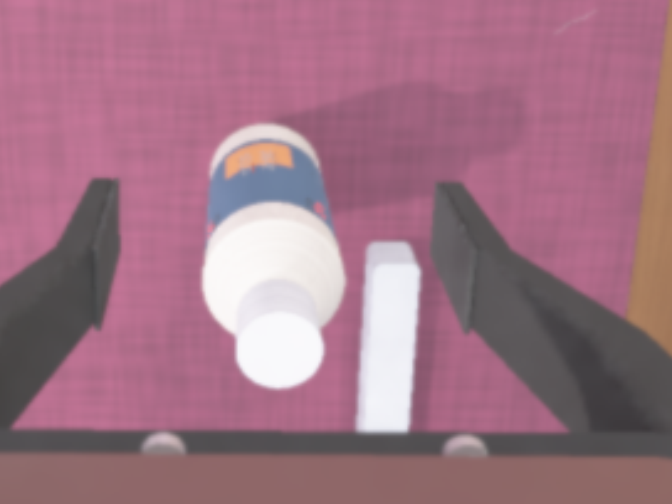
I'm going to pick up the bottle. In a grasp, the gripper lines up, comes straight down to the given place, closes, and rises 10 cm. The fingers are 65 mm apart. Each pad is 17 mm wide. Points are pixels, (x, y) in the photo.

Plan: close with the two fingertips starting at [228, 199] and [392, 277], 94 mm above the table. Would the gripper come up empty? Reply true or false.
true
